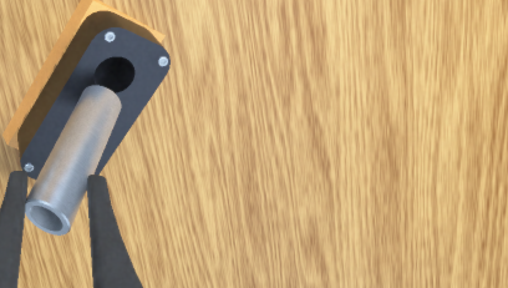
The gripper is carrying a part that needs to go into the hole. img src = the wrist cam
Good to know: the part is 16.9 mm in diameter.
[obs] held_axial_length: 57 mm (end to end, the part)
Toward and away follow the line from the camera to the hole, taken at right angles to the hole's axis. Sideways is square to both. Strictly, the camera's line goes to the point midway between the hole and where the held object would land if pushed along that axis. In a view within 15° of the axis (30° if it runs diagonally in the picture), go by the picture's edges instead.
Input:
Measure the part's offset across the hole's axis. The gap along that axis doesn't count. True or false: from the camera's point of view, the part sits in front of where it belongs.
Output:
False
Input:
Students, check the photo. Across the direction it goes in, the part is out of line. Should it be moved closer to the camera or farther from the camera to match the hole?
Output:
Closer
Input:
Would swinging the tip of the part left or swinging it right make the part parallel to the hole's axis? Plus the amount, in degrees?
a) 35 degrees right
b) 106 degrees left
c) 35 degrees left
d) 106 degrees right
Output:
c
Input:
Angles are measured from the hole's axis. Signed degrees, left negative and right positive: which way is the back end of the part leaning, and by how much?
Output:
-35°
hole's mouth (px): (114, 75)
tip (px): (101, 101)
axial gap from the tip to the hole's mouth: 5 mm
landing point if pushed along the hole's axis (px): (98, 94)
